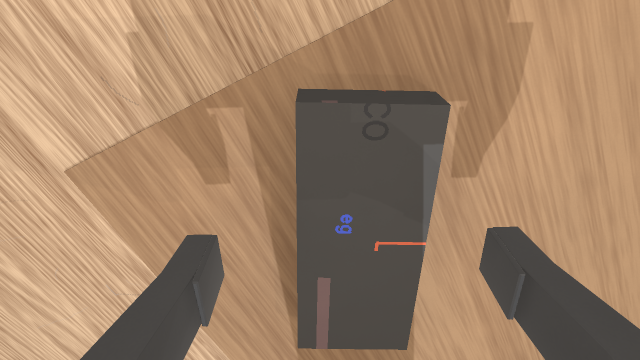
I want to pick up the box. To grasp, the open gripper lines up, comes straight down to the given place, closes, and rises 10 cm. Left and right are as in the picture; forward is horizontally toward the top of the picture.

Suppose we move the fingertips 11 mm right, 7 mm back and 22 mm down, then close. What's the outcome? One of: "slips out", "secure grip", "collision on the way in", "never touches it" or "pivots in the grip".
secure grip

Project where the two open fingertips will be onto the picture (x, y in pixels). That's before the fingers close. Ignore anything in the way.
(258, 236) and (485, 230)

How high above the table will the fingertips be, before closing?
18 mm

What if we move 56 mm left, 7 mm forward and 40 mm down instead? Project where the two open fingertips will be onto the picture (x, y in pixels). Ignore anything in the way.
(121, 190) and (335, 184)

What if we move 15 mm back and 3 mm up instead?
(223, 289) and (478, 283)

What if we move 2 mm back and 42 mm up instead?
(189, 348) and (536, 341)

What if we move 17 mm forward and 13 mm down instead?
(223, 201) and (478, 194)

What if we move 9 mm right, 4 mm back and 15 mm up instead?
(236, 291) and (520, 284)
